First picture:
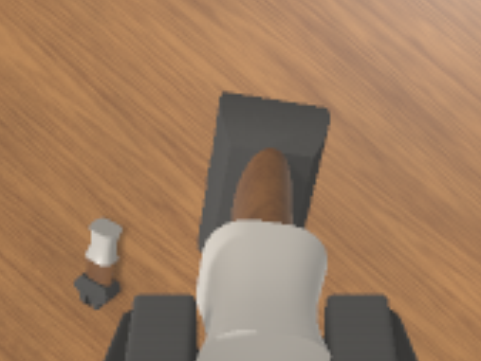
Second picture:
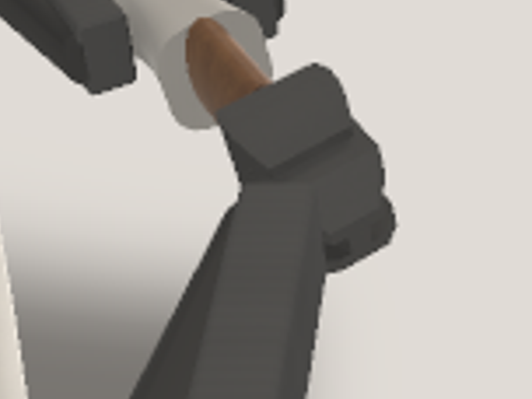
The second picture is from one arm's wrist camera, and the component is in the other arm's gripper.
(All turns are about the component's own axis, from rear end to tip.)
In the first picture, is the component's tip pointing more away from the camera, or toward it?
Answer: away
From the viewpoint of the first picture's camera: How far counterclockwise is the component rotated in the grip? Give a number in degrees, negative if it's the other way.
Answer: -10
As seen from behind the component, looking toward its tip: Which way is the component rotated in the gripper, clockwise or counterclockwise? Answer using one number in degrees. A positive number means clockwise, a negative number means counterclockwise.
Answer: +10
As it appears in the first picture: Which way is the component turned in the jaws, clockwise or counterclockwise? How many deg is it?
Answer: clockwise, 10°
